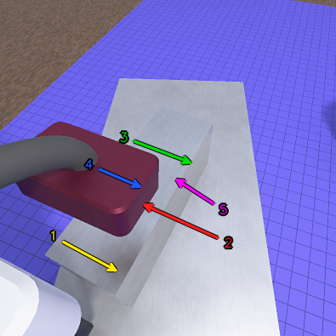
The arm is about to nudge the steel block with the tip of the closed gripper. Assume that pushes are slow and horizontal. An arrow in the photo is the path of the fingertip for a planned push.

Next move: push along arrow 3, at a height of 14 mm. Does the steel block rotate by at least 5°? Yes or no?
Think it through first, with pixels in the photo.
The push goes from (134, 141) to (189, 162).
In the photo, it goes mostly right.
The center of mass is at (148, 196). Projected to the push's height, it's at (150, 206).
The push's line passes above the center of mass.
Pushing right, above the center of mass, turns it clockwise.
Answer: Yes
